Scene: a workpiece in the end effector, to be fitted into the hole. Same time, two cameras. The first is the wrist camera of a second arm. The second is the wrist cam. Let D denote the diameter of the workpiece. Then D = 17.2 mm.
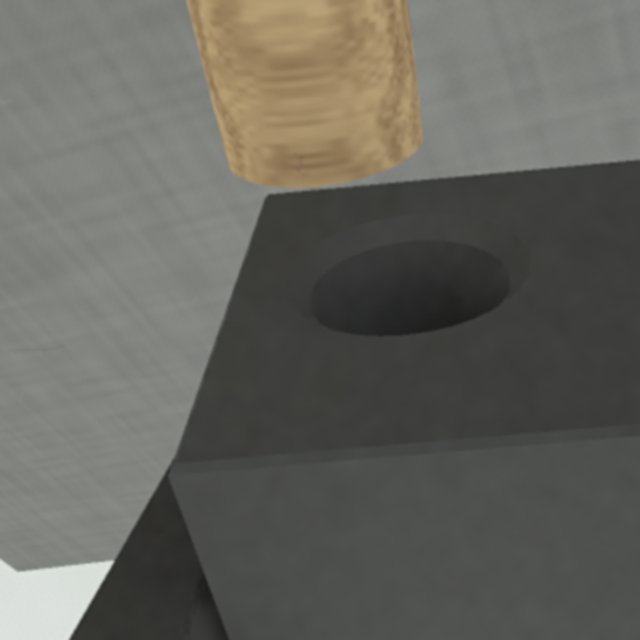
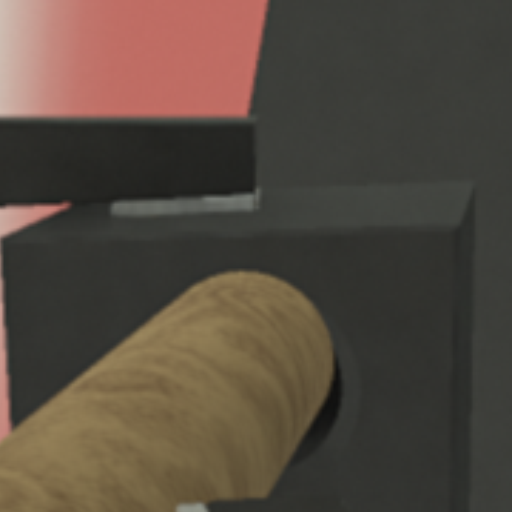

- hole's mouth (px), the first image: (407, 268)
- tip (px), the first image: (326, 145)
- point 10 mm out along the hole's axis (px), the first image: (393, 167)
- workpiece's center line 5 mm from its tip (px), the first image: (315, 88)
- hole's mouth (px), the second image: (246, 391)
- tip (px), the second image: (242, 360)
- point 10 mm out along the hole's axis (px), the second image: (230, 414)
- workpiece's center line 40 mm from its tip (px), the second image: (146, 470)
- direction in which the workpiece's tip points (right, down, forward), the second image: [0.36, -0.28, 0.89]
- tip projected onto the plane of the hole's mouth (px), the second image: (261, 337)
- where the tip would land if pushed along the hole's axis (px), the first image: (347, 265)
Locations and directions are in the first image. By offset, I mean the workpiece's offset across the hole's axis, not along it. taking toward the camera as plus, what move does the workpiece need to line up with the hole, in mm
+2 mm
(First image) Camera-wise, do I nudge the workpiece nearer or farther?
nearer
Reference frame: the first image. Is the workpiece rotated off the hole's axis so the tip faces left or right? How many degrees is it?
0 degrees
